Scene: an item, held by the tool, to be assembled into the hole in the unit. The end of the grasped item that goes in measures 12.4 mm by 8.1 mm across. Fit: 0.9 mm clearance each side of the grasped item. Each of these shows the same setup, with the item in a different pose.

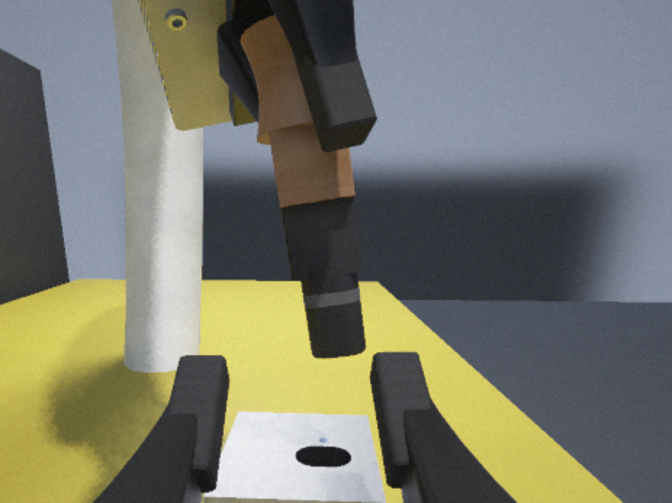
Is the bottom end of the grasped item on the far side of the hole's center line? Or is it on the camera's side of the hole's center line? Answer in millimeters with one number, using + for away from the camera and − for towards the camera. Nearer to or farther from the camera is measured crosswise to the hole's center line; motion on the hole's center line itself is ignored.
-3.0
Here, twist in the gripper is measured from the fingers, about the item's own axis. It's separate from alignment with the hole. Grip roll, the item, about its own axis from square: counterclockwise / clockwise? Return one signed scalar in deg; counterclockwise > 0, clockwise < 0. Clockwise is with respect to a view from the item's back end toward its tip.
-16
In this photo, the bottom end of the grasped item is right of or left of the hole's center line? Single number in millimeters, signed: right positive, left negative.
2.9
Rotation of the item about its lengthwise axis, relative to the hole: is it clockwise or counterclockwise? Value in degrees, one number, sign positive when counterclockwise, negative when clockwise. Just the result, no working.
-2
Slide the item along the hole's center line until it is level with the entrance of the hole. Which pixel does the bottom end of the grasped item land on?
(334, 463)
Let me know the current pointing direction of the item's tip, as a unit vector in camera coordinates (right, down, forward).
[0.15, 0.96, 0.24]
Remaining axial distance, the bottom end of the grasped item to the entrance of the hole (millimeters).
28.2 mm

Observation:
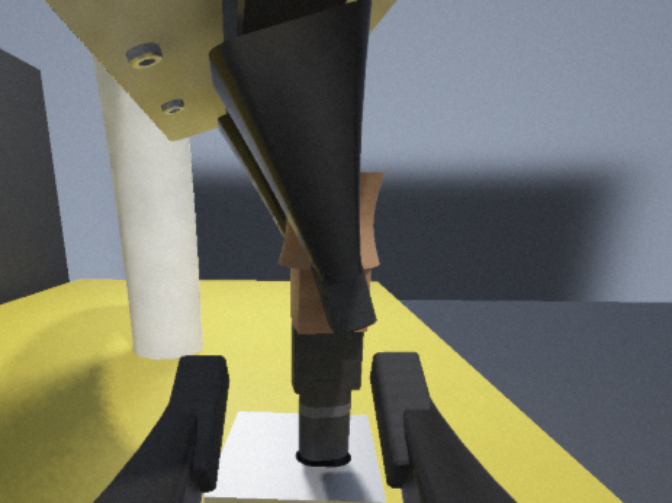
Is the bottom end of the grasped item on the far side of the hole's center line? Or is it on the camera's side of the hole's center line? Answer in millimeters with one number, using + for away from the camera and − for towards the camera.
-1.7
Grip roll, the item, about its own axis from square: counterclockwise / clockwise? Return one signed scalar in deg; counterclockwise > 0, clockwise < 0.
0
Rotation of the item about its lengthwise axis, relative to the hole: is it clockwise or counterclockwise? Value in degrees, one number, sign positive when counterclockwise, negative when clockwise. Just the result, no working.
11
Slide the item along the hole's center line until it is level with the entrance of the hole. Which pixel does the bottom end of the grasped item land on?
(323, 459)
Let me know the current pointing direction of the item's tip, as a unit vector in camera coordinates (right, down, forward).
[-0.01, 0.94, 0.33]
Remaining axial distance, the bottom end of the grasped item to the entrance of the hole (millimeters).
2.4 mm
